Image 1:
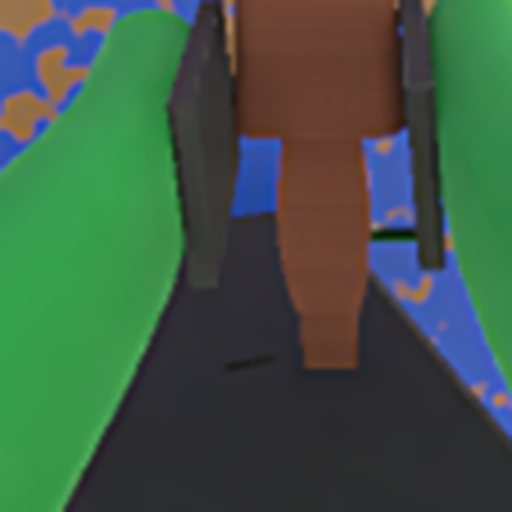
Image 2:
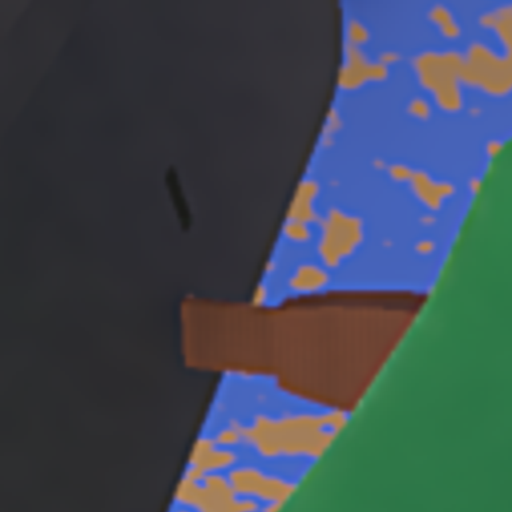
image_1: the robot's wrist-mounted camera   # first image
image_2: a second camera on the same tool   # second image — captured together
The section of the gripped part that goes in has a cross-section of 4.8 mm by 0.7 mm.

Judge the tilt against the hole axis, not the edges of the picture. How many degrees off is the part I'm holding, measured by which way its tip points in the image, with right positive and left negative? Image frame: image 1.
-2°
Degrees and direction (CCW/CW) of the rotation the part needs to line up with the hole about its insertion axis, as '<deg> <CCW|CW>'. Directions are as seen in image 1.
21 CCW
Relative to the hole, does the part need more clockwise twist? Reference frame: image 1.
No.
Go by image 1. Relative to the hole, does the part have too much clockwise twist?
Yes.
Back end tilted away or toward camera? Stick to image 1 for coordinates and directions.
toward
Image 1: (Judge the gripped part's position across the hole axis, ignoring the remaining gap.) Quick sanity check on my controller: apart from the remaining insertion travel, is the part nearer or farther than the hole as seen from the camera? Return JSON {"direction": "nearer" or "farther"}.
{"direction": "nearer"}
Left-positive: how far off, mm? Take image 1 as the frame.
-7 mm
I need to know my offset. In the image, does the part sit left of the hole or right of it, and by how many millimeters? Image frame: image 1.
Right of it, 7 mm
